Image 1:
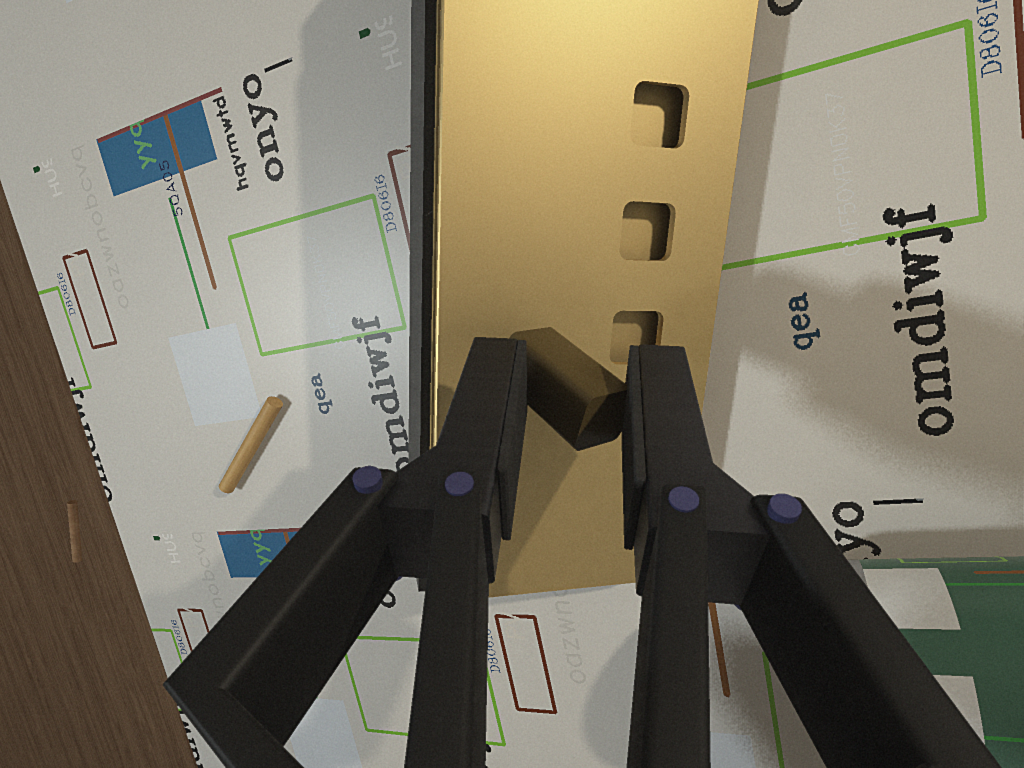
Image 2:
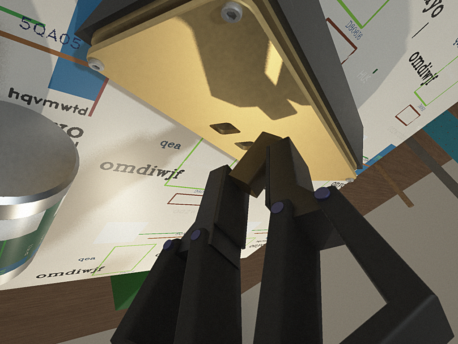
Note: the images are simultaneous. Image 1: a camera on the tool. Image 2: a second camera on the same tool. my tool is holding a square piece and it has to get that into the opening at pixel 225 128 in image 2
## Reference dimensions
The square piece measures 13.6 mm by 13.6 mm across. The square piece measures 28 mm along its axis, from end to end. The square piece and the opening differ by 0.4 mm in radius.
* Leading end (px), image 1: (527, 354)
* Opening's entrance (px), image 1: (636, 337)
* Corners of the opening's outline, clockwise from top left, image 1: (613, 310), (664, 311), (658, 364), (608, 364)
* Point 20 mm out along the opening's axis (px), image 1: (672, 355)
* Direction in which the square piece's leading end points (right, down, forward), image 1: [-0.57, -0.52, 0.64]
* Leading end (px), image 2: (275, 142)
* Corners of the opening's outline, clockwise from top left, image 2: (207, 125), (229, 122), (242, 132), (221, 135)
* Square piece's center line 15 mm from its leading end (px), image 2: (258, 165)
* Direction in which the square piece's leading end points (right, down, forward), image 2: [0.60, -0.76, 0.25]
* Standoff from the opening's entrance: 12.0 mm
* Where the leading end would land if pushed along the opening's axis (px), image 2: (278, 120)
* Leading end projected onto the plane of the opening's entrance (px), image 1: (515, 343)

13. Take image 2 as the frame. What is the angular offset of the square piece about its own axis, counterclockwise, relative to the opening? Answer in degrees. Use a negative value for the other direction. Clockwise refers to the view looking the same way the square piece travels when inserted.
-1

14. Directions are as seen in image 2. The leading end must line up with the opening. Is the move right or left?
Left

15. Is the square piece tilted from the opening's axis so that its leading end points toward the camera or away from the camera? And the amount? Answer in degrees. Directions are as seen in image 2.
Away, 4 degrees

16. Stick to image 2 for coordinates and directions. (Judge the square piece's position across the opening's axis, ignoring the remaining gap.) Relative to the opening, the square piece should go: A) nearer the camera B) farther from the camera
B

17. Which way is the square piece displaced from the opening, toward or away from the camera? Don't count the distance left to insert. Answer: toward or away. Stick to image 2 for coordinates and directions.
toward

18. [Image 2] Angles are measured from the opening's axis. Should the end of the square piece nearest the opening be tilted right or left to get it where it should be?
left

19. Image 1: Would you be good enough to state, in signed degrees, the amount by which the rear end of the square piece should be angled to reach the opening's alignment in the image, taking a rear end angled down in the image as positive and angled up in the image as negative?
-19°
